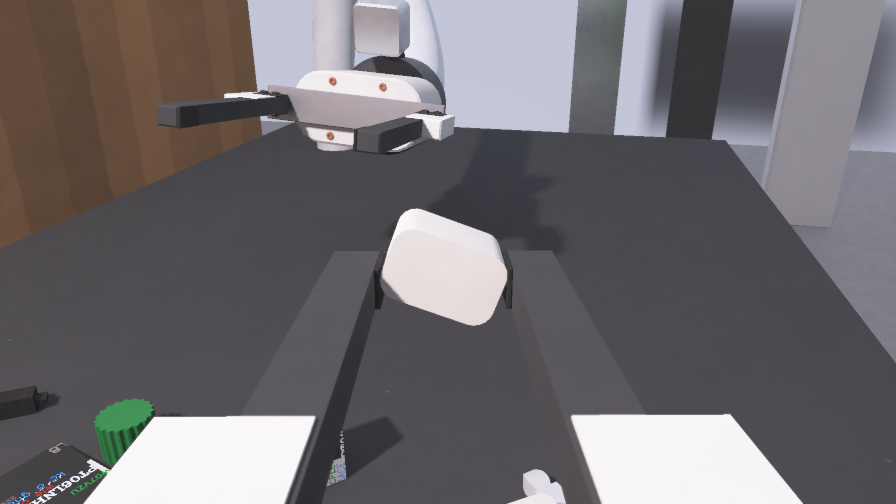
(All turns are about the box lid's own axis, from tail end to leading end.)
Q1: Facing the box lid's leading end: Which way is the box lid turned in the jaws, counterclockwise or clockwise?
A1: Counterclockwise
